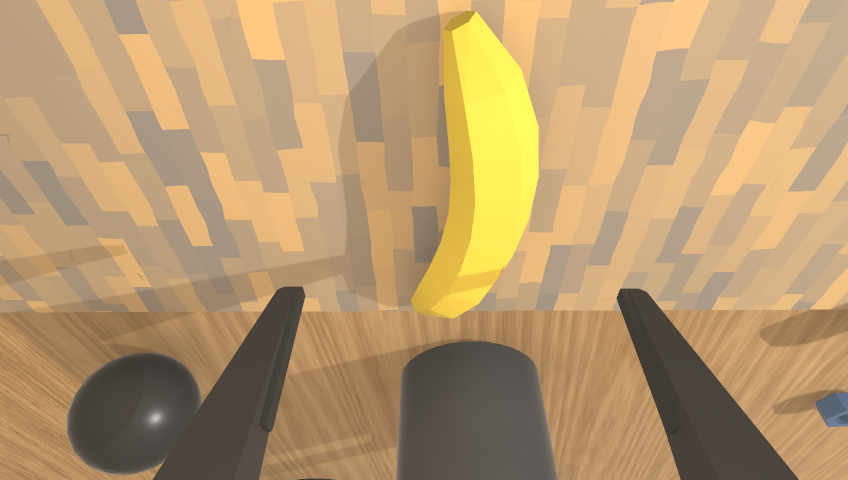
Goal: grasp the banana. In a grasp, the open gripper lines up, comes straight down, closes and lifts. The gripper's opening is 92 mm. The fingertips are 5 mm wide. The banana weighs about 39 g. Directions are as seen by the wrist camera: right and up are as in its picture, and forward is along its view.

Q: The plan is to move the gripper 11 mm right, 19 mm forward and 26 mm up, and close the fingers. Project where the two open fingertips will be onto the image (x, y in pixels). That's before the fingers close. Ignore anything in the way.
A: [350, 207] and [626, 208]

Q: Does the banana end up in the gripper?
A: Yes
